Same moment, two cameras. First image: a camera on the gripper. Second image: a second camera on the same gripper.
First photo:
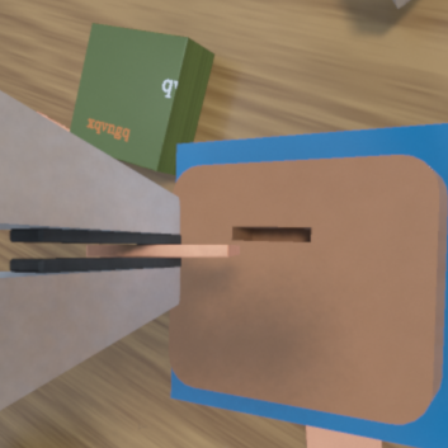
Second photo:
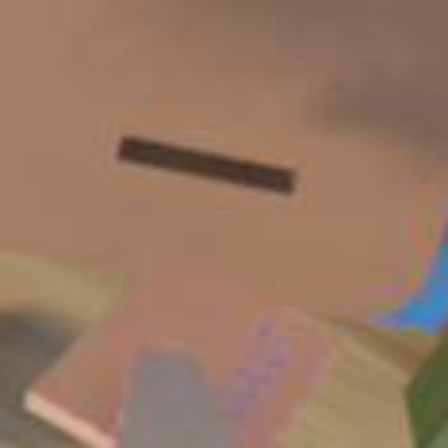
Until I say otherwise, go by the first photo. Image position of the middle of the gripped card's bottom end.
(188, 250)
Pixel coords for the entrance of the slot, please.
(270, 234)
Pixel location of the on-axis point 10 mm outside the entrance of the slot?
(253, 233)
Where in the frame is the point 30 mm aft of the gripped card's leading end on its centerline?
(160, 250)
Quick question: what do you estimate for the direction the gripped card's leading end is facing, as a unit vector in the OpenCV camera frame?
[-0.03, -0.01, 1.00]
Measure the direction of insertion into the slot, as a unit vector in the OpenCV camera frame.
[0.44, 0.00, 0.90]
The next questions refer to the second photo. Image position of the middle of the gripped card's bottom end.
(250, 300)
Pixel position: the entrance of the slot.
(208, 165)
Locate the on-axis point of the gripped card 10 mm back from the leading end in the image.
(215, 343)
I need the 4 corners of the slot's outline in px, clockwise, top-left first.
(122, 134), (300, 171), (292, 196), (115, 160)
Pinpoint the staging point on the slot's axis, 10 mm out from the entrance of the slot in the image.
(209, 207)
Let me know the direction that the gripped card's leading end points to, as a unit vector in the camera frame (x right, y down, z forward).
[0.43, -0.23, 0.87]
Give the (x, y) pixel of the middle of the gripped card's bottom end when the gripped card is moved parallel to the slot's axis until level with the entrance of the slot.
(238, 142)
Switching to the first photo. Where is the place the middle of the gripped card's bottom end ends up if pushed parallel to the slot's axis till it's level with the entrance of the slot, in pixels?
(259, 250)
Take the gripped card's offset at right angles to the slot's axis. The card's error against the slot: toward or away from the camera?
Away
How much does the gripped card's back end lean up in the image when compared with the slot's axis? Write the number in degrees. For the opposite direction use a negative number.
0.6
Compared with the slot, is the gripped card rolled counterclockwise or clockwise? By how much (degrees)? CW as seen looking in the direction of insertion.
counterclockwise, 1.7°
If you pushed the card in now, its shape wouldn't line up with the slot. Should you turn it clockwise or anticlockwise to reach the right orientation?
Turn it clockwise.
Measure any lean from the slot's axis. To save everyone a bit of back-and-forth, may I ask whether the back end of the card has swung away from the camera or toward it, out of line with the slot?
Toward
